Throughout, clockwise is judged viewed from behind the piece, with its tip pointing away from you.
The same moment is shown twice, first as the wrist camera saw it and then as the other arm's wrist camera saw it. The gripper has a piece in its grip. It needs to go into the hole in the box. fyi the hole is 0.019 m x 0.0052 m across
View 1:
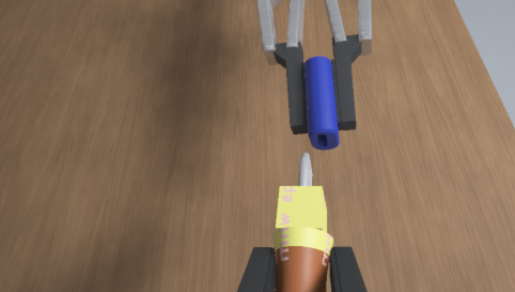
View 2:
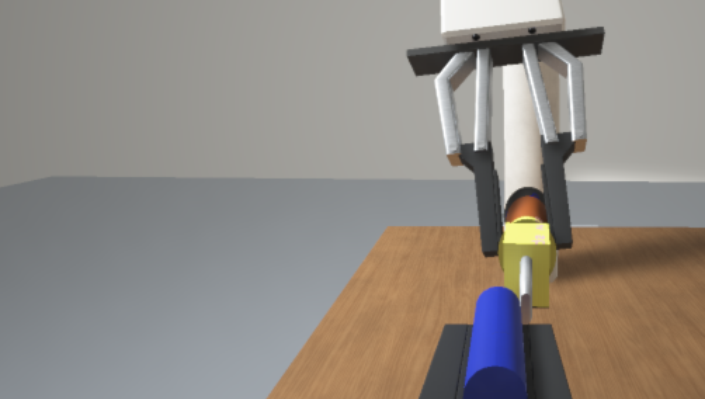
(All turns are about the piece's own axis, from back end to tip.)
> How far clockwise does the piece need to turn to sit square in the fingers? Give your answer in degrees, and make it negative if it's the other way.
6

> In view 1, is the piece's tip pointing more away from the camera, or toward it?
away

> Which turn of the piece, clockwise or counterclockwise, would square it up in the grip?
clockwise
